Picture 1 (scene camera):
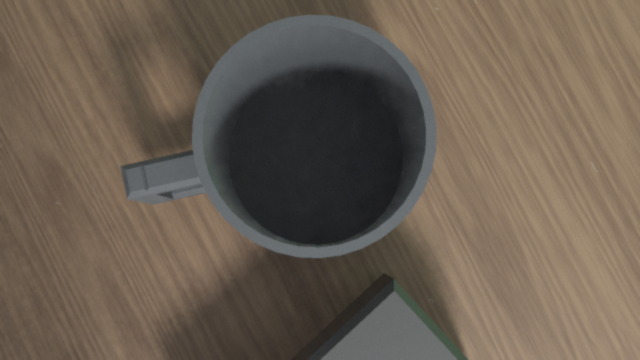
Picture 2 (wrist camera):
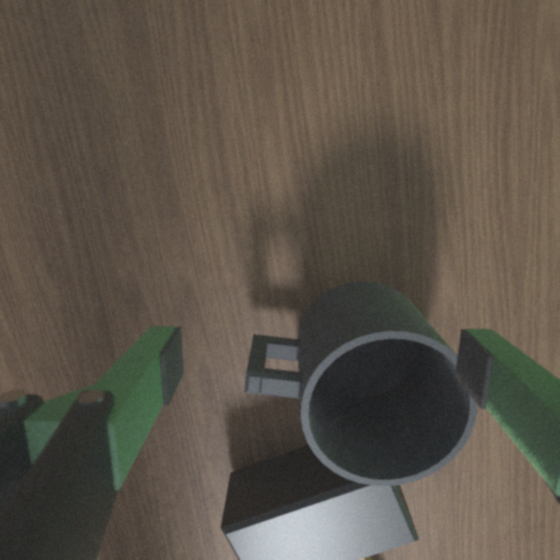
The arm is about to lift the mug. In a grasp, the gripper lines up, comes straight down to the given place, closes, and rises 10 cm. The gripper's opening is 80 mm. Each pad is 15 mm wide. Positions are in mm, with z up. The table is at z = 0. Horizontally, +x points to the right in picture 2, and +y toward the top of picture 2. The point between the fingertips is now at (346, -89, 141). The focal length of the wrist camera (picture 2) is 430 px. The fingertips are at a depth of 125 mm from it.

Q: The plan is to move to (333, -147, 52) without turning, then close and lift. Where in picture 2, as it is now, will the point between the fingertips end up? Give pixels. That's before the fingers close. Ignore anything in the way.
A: (279, 379)

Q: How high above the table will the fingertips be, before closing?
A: 52 mm

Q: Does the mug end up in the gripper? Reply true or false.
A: true

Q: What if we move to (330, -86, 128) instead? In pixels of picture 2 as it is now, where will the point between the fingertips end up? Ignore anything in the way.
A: (266, 326)

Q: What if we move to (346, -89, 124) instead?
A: (315, 327)
